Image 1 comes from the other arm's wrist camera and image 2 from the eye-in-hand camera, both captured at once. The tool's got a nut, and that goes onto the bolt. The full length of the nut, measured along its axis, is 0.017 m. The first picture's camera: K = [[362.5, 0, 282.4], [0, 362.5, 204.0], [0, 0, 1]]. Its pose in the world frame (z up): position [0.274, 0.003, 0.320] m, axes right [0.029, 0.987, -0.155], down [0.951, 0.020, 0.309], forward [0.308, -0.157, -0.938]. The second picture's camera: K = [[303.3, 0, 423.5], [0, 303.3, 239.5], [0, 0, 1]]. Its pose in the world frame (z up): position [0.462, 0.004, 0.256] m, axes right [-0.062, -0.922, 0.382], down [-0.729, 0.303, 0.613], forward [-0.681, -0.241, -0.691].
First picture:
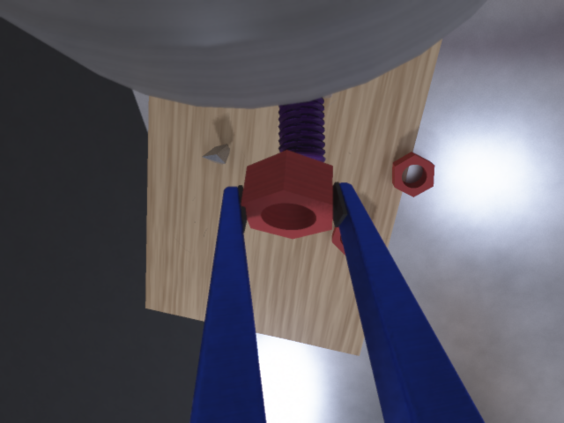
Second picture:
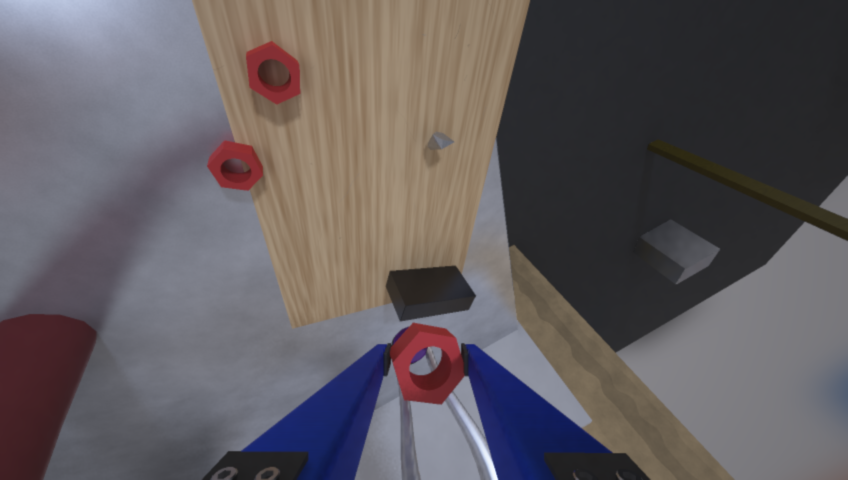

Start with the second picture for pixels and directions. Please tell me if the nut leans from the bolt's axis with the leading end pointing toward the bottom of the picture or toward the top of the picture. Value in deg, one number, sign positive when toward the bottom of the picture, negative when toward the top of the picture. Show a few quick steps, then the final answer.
Leading end at (422, 355)
10 mm back along its center line: (427, 362)
If it were straight, that would be at (424, 355)
The difference has a component of 7.2 px toward the bottom of the picture
At about 2.17 px/mm, that's 7.2 / 2.17 = 3.3 mm
Its rear end leans asin(3.3 / 10) = 19° that way, so its leading end points toward the top of the picture
Final answer: -19

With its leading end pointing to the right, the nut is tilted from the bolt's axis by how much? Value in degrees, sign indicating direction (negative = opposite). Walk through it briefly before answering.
Leading end at (422, 355)
10 mm back along its center line: (427, 362)
If it were straight, that would be at (424, 355)
The difference has a component of 3.1 px to the right
At about 2.01 px/mm, that's 3.1 / 2.01 = 1.5 mm
Its rear end leans asin(1.5 / 10) = 9° that way, so its leading end points to the left
Final answer: -9

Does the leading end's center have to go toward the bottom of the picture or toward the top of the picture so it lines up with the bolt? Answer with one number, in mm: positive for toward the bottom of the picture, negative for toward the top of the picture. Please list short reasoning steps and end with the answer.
Leading end at (422, 355), bolt at (410, 344)
Gap along the axis ≈ 9.0 mm
Pushed straight on, it lands at (421, 355)
Its miss has a component of 10.9 px toward the bottom of the picture
Scale that way ≈ 1.91 px/mm
Offset = 10.9 / 1.91 = 5.7 mm
Final answer: -5.7

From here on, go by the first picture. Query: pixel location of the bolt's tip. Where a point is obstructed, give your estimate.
(302, 162)

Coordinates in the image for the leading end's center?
(291, 179)

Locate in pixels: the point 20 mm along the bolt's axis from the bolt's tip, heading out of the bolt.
(302, 209)

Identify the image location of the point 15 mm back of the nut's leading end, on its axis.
(288, 212)

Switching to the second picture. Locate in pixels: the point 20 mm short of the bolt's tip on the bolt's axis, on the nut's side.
(412, 343)

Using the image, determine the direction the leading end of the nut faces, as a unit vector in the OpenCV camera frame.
[-0.22, 0.01, 0.97]

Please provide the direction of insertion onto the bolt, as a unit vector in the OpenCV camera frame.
[-0.07, 0.35, 0.93]

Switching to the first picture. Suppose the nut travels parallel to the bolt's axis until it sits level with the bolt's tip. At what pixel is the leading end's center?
(291, 157)
